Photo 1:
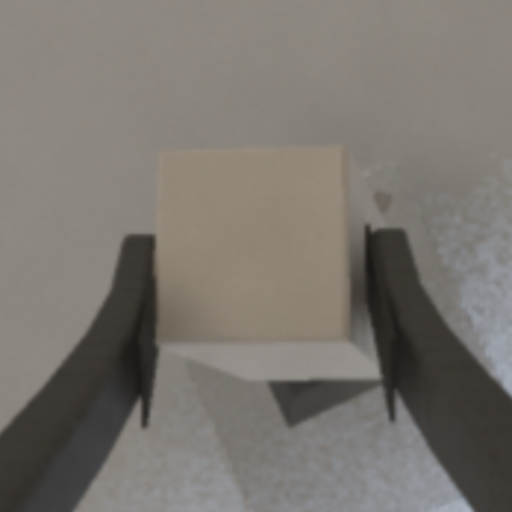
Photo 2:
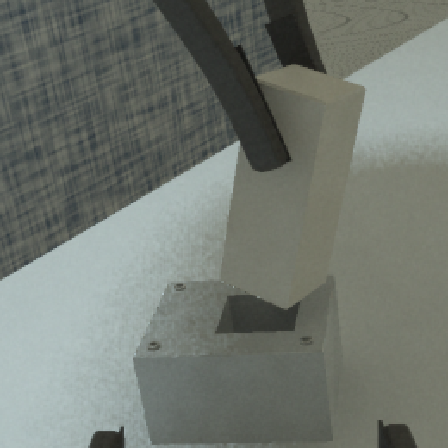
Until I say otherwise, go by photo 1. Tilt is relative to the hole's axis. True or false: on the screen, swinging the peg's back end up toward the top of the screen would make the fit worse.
True
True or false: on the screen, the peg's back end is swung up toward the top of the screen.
True
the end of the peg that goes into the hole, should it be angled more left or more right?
left
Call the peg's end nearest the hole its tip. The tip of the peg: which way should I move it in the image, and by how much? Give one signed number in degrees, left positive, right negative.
7°
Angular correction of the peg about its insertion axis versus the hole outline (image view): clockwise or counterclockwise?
counterclockwise
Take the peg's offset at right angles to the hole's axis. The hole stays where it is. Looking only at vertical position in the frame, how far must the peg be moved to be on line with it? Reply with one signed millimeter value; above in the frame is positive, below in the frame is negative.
-6 mm
